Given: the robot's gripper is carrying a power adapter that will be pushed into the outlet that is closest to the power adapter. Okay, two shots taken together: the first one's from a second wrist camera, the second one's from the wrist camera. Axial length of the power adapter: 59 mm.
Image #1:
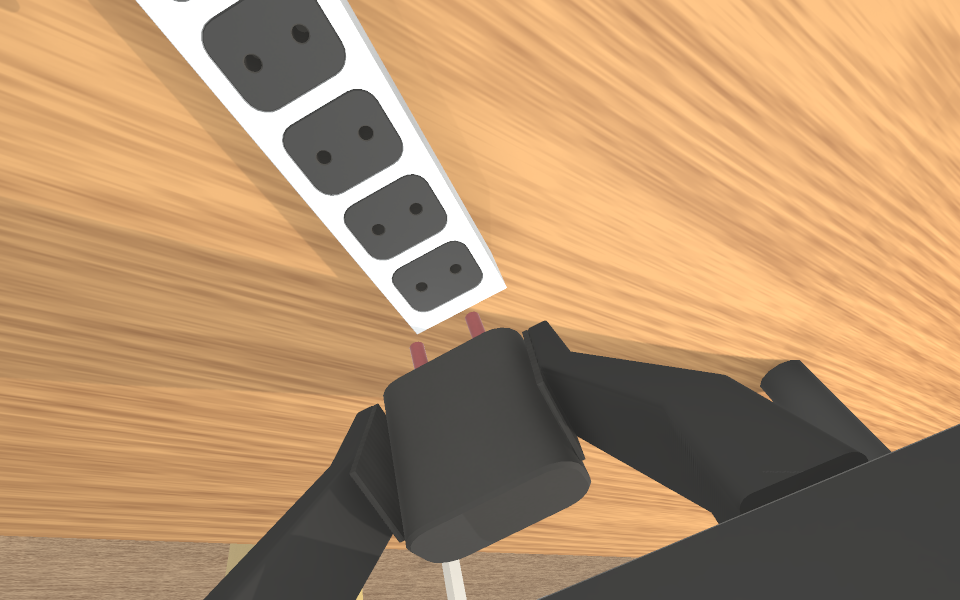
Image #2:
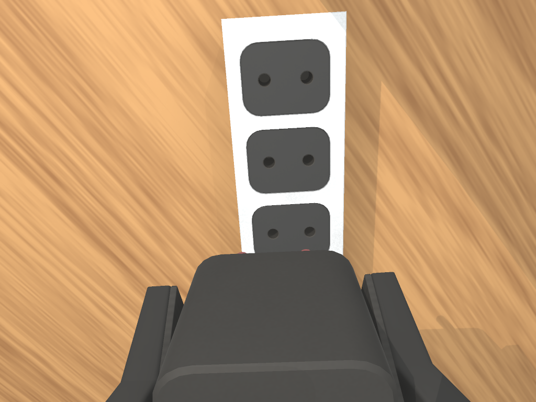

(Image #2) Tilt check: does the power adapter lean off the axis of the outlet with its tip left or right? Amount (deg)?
1° right
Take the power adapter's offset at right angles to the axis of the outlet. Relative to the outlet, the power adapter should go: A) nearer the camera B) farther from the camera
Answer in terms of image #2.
A
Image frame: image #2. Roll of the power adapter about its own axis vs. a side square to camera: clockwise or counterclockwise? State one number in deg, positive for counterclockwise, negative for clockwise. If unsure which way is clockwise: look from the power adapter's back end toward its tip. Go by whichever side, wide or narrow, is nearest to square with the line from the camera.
3
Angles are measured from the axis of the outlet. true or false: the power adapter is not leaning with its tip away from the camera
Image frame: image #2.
false
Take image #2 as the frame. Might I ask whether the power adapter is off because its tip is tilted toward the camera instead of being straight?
No
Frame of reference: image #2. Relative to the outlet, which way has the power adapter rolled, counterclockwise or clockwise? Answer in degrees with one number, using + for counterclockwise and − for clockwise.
0
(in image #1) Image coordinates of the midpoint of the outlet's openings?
[397, 219]
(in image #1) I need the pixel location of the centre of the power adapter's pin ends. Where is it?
[443, 331]
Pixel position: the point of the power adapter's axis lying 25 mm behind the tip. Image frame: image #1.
[463, 395]
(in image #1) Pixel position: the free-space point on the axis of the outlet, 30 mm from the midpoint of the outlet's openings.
[404, 258]
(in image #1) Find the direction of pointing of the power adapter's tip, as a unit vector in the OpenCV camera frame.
[-0.26, -0.63, 0.73]
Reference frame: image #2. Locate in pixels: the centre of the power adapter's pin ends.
[274, 256]
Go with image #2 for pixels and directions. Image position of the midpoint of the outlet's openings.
[288, 161]
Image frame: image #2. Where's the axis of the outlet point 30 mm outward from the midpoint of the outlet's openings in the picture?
[293, 181]
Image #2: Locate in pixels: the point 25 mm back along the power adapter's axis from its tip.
[274, 303]
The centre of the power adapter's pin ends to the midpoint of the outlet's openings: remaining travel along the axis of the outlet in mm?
83.2 mm
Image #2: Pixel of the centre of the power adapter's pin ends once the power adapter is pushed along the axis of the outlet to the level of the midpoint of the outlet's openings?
[269, 171]
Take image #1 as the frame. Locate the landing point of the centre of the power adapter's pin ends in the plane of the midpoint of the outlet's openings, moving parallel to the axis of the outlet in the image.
[410, 200]
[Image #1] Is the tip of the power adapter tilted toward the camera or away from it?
toward
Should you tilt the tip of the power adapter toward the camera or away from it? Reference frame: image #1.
away
